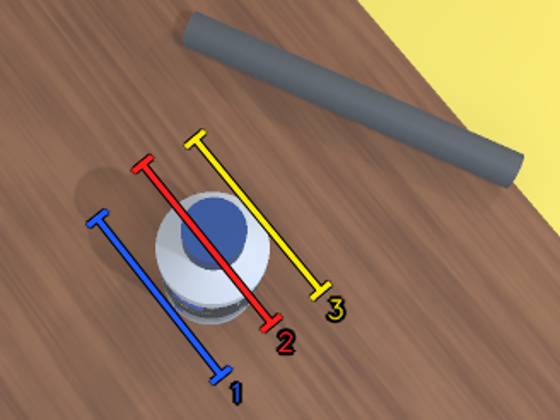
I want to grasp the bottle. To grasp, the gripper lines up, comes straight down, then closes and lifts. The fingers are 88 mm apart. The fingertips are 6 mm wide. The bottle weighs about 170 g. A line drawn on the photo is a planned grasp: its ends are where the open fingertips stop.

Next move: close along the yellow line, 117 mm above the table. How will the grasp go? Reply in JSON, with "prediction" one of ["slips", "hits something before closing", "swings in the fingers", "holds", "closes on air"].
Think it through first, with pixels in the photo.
Open fingertips: [195, 139] and [320, 290]
Way in: clear.
Between the pads: nothing. They close 5 mm to the side of it.
Answer: {"prediction": "closes on air"}
